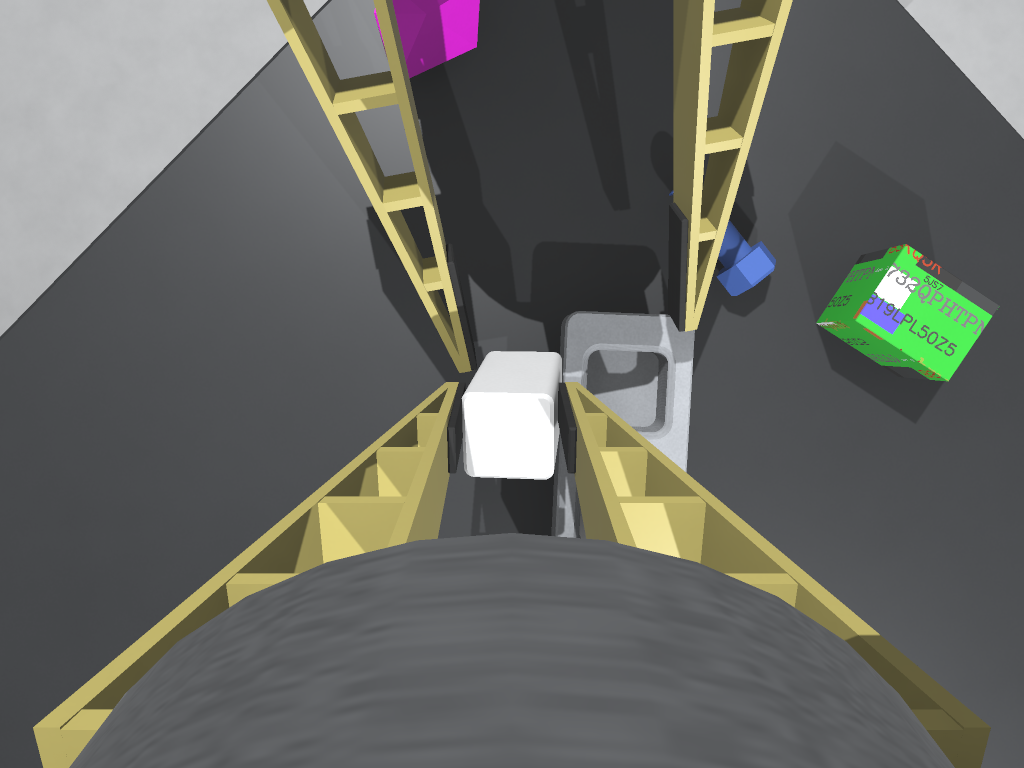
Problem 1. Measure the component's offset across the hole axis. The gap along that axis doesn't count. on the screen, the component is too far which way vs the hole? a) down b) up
b

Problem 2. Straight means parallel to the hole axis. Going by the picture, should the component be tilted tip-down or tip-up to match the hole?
tip-down

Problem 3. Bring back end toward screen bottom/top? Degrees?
Toward screen top, 15°

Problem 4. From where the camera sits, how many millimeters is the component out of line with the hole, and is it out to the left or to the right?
32 mm, to the left

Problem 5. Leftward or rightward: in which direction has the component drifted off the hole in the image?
Leftward

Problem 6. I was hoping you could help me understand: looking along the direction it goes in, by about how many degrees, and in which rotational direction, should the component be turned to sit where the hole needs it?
3° clockwise

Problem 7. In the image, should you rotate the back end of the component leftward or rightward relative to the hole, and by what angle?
Rightward, 7°

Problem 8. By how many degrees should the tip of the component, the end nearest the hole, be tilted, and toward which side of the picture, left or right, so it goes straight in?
7° to the left
